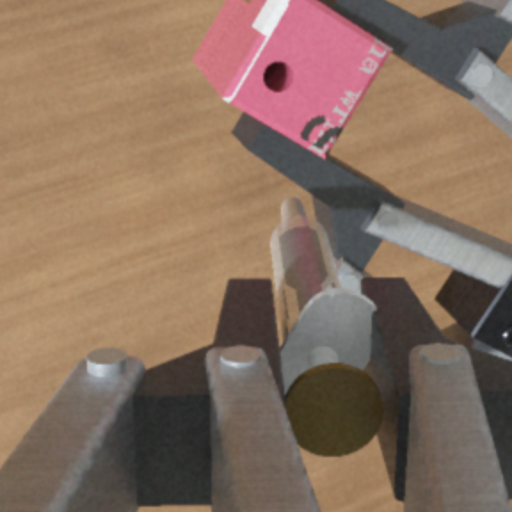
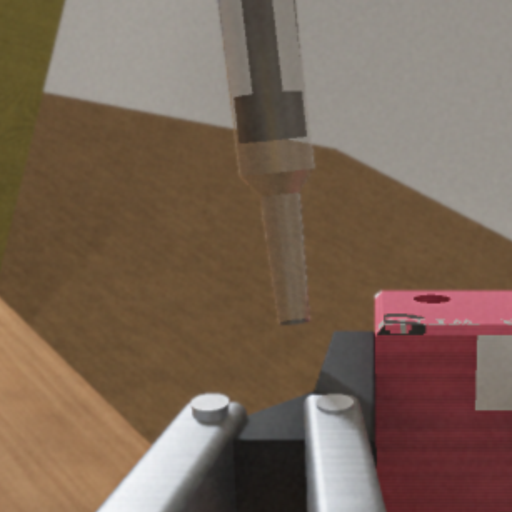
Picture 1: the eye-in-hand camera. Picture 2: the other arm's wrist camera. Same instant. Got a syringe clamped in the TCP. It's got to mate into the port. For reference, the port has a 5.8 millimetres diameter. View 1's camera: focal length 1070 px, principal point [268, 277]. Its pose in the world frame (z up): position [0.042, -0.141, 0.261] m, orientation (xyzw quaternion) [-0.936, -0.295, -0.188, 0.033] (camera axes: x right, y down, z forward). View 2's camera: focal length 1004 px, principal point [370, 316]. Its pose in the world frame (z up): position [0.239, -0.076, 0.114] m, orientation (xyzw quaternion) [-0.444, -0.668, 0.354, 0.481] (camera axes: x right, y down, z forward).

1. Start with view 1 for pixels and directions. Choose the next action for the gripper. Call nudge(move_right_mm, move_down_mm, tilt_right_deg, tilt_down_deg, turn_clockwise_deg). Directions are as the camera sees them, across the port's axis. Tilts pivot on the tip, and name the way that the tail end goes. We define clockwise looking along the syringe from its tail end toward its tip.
nudge(-2.8, -25.2, 7, -2, 0)
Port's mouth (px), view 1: [278, 76]
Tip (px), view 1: [292, 208]
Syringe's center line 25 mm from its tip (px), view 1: [301, 252]
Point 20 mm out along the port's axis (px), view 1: [299, 93]
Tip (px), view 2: [294, 322]
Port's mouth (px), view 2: [432, 298]
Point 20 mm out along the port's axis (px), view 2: [434, 168]
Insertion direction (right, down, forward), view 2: [0.00, 0.97, 0.25]
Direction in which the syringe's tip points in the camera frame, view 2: [0.10, 0.98, 0.16]
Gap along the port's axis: 0.4 mm
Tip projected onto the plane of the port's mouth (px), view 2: [294, 325]
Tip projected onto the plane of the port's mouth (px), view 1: [291, 207]

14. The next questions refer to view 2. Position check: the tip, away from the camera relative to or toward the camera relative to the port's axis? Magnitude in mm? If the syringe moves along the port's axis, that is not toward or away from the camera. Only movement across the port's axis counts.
15.5 mm toward
